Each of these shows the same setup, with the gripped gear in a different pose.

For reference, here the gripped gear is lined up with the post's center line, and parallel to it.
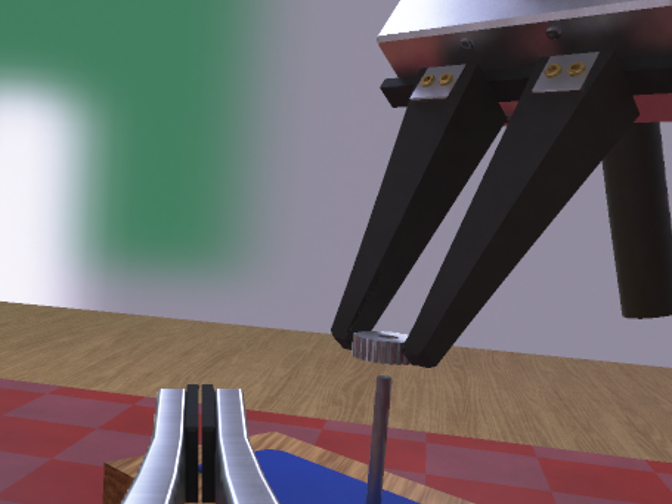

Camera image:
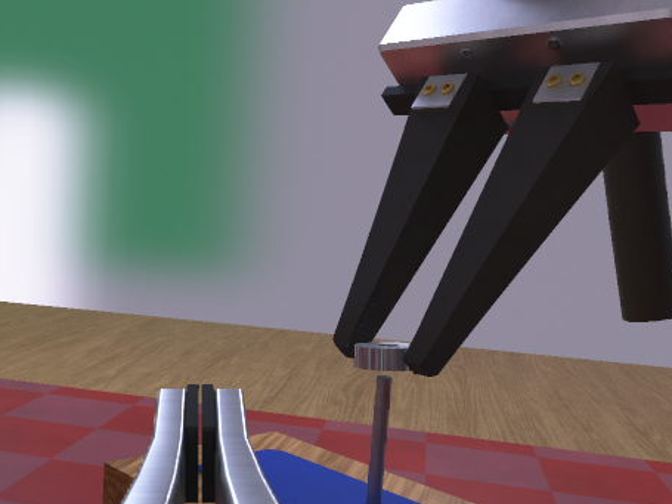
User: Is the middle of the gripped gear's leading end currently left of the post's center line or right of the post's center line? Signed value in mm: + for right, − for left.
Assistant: +1.0
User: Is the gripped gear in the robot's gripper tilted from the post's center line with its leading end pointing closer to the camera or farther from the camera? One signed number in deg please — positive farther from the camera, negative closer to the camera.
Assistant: -3.5

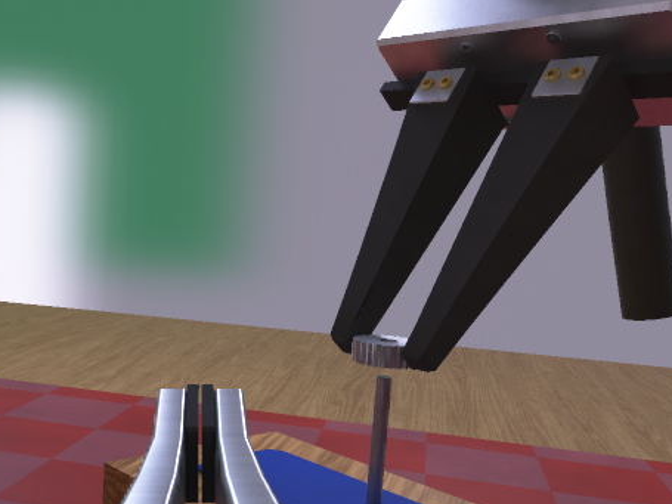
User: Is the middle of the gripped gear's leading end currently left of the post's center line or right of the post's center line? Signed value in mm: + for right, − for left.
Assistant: 0.0
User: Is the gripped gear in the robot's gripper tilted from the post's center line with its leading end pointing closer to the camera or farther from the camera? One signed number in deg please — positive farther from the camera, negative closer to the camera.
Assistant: 0.0

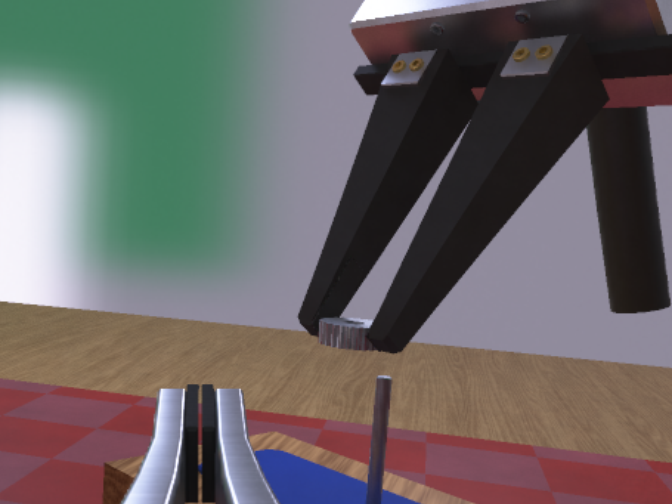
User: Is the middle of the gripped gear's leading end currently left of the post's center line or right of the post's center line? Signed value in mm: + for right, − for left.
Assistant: -11.3
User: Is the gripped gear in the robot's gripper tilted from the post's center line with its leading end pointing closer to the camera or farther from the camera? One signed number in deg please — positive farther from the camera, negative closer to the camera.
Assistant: 0.0

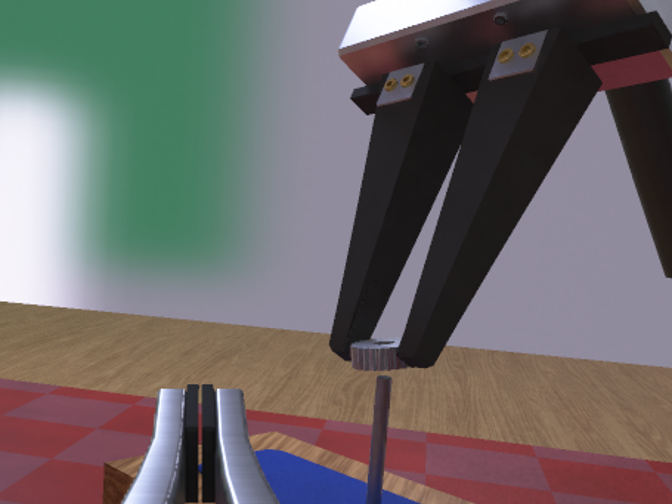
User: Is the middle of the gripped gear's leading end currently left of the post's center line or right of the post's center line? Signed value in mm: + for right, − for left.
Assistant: +0.2

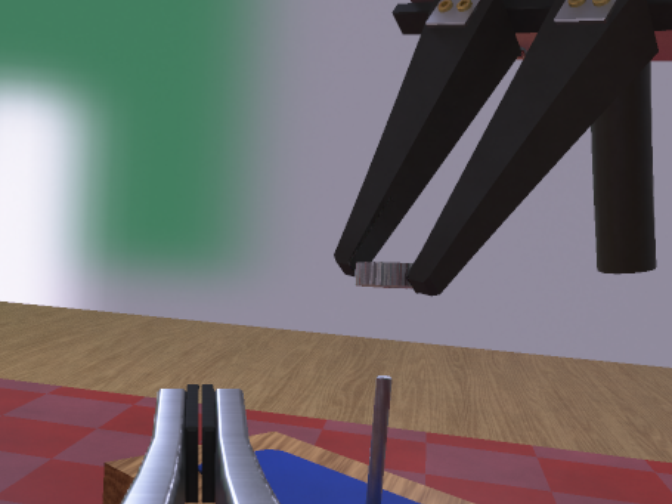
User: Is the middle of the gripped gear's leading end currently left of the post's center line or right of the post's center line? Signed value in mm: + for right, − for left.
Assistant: -0.8
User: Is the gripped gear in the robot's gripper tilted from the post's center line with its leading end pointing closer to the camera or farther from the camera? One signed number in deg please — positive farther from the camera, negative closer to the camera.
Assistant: -7.8

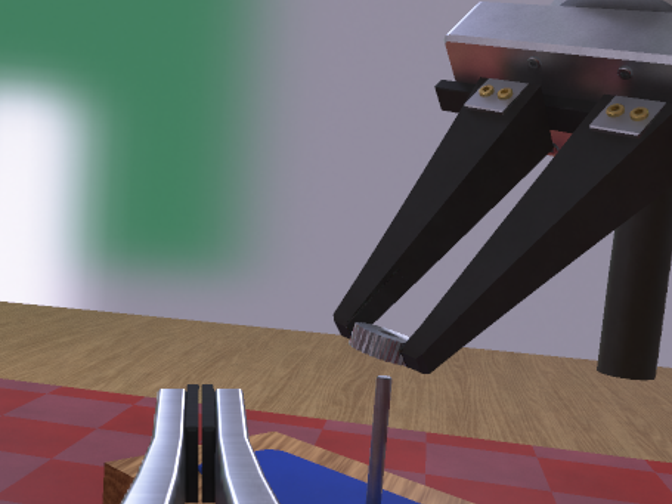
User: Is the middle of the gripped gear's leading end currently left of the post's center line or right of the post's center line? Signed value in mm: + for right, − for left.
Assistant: -1.6

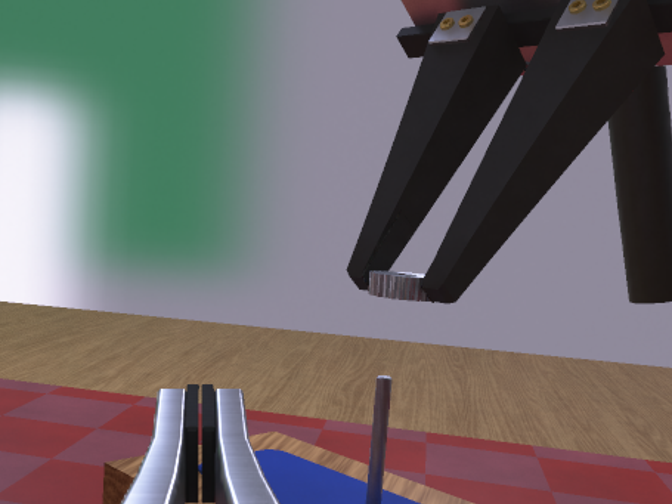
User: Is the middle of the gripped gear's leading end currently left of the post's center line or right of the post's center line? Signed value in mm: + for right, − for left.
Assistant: +3.8
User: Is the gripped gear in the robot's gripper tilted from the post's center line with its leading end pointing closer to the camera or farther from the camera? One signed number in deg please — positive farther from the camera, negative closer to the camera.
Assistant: -0.5
